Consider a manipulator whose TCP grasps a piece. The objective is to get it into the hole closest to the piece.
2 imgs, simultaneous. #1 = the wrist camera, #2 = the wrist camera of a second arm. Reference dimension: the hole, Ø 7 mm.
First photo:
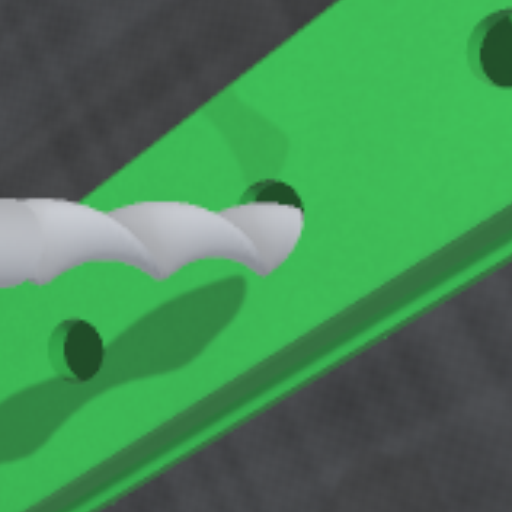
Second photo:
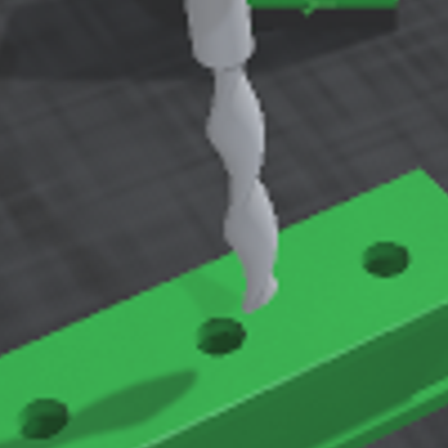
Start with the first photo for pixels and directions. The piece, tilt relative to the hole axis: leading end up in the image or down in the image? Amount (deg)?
Up, 1.4°
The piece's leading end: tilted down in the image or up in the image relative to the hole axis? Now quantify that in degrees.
Up, 1.4°
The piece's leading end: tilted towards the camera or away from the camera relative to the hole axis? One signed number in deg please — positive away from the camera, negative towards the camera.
-0.8
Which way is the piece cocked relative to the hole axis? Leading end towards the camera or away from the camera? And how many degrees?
Towards, 0.8°
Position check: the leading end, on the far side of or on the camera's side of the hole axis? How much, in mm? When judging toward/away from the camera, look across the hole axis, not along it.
Camera's side, 6.6 mm
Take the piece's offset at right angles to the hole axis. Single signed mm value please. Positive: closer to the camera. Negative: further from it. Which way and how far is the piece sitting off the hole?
6.6
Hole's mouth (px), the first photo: [269, 215]
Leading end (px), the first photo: [280, 239]
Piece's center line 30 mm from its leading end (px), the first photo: [88, 241]
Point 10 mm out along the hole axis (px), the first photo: [216, 212]
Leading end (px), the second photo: [259, 295]
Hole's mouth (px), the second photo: [219, 336]
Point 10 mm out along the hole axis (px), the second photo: [212, 283]
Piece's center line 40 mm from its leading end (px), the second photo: [224, 53]
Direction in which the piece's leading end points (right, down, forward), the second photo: [0.08, 0.69, 0.72]
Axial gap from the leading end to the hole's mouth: 10.4 mm
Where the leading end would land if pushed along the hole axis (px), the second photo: [266, 350]
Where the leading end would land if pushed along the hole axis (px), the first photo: [333, 241]
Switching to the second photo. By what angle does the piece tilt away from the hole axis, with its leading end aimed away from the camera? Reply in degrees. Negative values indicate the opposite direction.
1.2
